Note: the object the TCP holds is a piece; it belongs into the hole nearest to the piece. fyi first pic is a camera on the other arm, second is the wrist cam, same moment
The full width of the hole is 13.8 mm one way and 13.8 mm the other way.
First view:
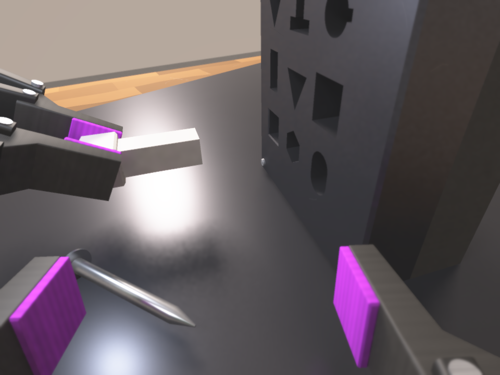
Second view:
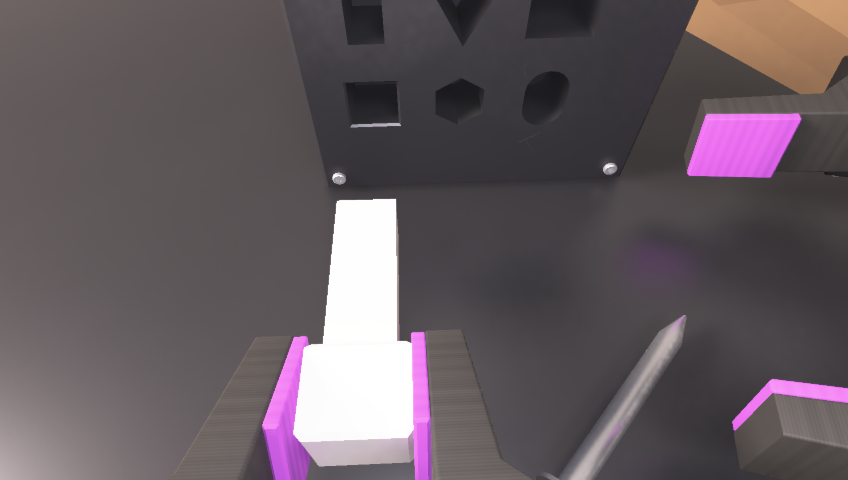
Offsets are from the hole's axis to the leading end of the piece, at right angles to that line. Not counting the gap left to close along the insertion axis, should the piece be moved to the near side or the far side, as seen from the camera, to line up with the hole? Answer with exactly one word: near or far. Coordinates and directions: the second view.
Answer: near

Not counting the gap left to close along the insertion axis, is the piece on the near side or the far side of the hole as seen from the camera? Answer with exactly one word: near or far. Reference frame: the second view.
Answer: far

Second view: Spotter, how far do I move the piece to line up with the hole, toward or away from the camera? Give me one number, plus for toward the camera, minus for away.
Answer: +4 mm
